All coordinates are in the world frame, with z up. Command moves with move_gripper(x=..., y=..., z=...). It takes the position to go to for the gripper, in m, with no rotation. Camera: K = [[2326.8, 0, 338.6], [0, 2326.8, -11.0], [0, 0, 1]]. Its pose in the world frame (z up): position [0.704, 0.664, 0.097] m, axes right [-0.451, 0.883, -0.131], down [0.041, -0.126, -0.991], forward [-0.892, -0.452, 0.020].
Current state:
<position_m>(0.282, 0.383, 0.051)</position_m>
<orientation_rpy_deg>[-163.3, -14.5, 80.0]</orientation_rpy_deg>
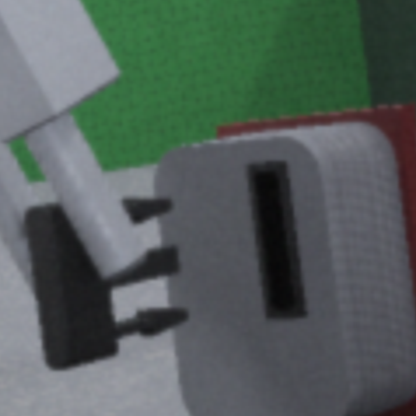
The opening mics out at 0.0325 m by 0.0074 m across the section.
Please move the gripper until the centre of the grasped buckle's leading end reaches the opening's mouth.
move_gripper(x=0.258, y=0.396, z=0.051)
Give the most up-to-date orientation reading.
[-163.3, -14.5, 80.0]
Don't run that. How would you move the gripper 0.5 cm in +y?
move_gripper(x=0.282, y=0.388, z=0.051)
